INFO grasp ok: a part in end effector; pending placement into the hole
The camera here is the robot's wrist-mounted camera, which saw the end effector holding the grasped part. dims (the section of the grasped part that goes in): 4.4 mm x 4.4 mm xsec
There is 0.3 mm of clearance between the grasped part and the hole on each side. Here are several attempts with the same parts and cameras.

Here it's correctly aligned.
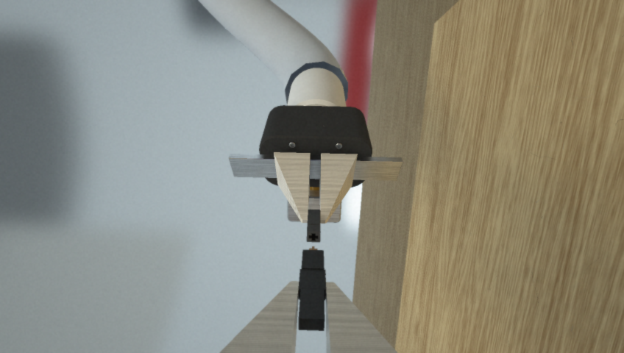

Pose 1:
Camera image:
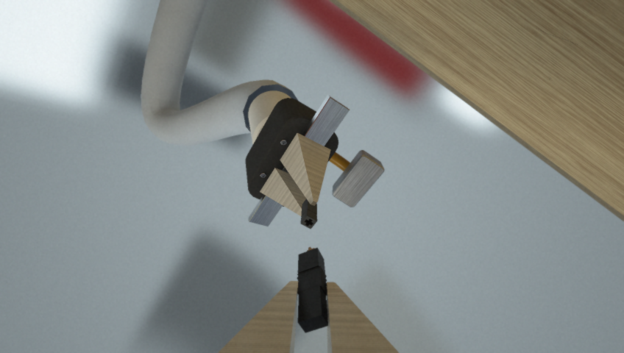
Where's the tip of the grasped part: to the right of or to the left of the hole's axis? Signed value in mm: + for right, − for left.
2
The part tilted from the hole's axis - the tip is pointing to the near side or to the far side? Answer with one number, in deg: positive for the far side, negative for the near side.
1
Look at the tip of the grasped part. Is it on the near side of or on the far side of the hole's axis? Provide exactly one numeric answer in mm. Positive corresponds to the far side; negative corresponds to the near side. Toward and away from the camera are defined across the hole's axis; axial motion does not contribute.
1
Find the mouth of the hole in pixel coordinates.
[308, 222]
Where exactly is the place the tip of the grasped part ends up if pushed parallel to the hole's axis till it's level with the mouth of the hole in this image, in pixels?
[311, 223]
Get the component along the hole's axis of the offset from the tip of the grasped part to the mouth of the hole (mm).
24

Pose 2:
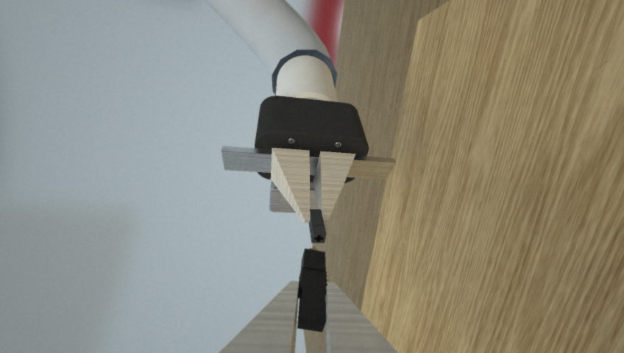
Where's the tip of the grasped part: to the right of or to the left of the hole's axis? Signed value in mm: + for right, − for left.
-4
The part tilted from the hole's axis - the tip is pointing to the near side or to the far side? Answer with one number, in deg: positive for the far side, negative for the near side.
6
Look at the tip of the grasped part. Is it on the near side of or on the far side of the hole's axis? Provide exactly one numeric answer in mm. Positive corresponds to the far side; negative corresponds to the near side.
-3
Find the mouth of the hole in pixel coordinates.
[318, 238]
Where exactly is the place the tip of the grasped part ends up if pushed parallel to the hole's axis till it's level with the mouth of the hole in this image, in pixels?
[311, 235]
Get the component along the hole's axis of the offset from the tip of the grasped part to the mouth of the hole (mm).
10

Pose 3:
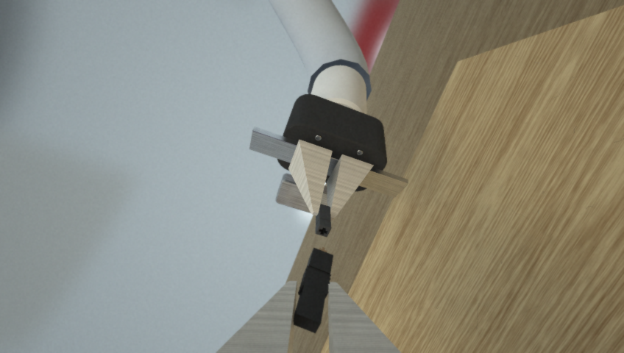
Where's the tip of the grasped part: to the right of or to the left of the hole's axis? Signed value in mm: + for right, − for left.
-1
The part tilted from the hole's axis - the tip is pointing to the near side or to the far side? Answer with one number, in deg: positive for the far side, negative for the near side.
4
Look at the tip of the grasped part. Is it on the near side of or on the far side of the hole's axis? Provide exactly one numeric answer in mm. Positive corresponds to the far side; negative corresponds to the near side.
-4
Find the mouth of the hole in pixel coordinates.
[323, 231]
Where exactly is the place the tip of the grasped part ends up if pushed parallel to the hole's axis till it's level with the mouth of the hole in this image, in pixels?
[322, 226]
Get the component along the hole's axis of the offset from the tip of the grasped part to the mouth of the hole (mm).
20

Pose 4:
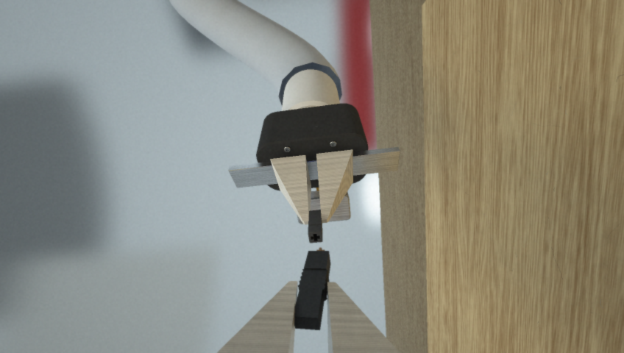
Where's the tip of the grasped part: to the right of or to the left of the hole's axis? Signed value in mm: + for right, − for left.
3
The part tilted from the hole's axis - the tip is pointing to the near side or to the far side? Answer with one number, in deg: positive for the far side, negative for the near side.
1
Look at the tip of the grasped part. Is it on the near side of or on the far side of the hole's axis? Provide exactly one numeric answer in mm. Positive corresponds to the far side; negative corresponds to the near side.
0
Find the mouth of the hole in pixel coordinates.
[315, 237]
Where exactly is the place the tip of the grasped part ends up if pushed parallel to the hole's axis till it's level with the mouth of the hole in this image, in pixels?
[320, 237]
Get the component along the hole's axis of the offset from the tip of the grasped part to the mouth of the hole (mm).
11

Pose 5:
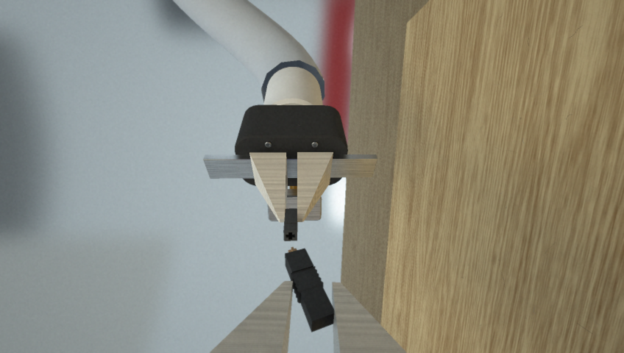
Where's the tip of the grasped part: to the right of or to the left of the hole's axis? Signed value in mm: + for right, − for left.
1
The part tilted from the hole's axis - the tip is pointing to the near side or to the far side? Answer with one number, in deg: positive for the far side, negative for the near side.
-1
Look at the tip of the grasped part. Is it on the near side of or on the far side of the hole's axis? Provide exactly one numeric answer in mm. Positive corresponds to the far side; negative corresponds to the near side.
-1
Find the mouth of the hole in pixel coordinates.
[290, 236]
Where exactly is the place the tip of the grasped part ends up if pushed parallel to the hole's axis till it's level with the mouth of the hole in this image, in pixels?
[292, 234]
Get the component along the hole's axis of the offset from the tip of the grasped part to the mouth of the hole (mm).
13

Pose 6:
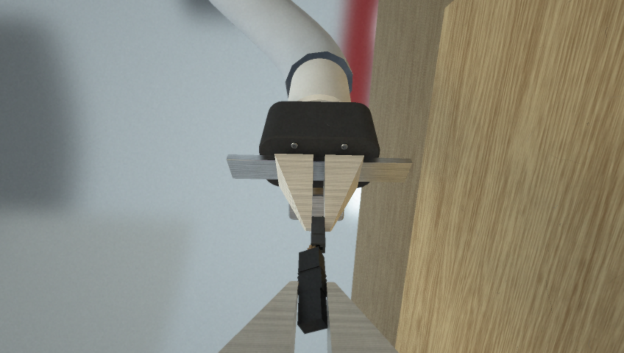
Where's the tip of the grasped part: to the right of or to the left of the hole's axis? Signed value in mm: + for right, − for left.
-3
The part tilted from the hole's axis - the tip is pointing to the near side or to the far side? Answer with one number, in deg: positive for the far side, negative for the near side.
0
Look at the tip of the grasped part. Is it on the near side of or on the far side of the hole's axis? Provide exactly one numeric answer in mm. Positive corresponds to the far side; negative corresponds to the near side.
-1
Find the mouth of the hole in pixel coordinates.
[318, 248]
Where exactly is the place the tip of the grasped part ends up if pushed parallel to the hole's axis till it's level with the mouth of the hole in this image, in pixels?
[311, 247]
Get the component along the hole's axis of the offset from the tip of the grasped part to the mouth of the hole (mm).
0

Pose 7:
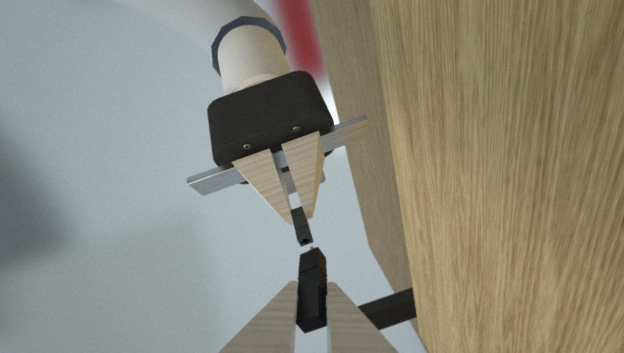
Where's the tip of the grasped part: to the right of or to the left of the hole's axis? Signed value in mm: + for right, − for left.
3
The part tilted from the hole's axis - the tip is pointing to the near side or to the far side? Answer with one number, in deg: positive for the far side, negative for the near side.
16
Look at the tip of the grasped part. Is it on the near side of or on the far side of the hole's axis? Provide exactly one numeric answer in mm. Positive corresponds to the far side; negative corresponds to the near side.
-2
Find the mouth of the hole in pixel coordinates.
[305, 241]
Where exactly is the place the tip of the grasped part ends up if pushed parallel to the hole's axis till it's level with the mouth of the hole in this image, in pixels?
[310, 237]
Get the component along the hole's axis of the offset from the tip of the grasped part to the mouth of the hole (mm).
8
